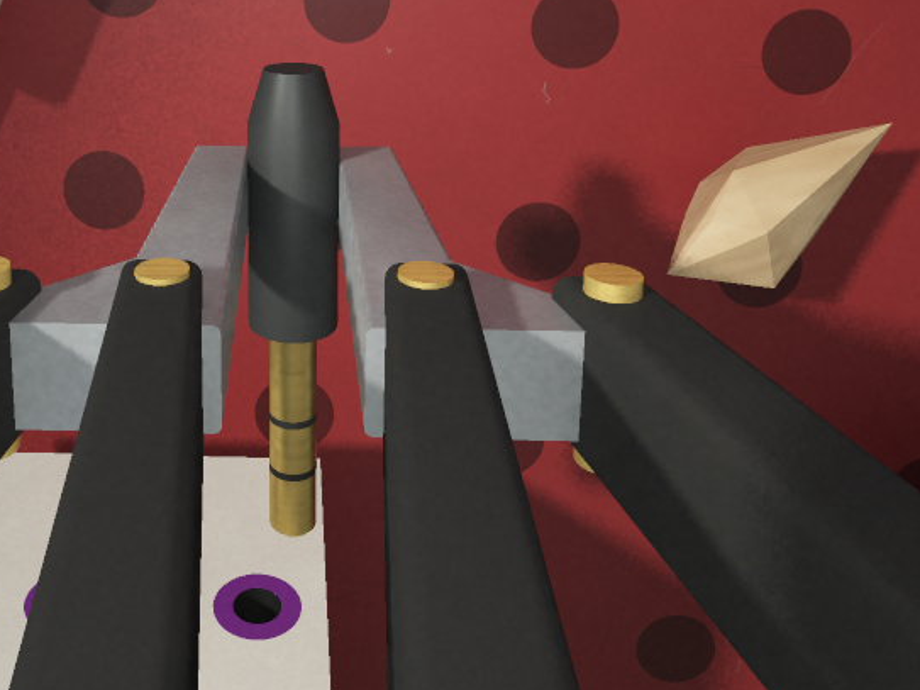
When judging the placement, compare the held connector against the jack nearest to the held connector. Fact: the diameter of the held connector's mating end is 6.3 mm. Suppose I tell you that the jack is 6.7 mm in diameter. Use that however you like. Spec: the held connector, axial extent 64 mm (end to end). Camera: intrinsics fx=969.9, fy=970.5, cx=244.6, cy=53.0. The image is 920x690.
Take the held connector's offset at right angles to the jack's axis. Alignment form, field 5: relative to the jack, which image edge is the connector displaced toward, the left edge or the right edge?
Right edge
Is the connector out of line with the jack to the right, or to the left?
right
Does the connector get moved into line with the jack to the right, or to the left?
left
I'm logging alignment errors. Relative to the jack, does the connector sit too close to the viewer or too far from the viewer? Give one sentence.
It sits too far from the viewer.
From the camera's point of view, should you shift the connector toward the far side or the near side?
The near side
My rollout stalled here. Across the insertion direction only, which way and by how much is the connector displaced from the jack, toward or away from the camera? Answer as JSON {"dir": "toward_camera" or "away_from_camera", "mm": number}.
{"dir": "away_from_camera", "mm": 1.3}
